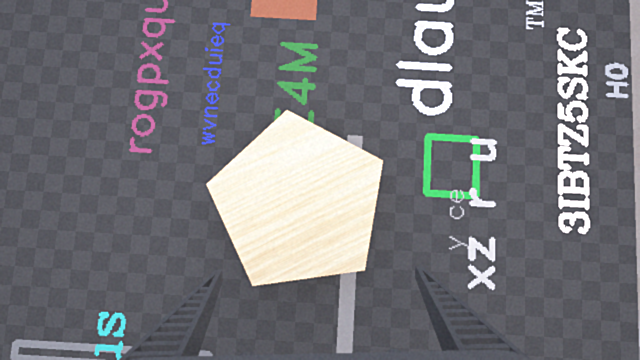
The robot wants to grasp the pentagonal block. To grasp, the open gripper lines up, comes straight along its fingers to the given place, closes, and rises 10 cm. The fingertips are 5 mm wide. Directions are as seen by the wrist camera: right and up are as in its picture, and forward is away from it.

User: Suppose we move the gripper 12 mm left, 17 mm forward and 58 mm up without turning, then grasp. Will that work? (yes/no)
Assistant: no

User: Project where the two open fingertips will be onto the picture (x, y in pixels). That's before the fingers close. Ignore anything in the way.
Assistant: (203, 130) and (377, 127)

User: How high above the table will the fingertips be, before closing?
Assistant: 27 mm

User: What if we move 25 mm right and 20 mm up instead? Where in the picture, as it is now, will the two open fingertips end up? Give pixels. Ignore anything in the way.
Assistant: (286, 222) and (479, 218)

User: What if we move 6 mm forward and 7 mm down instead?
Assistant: (225, 290) and (411, 286)

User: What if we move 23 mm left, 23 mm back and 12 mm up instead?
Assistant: (137, 253) and (360, 249)
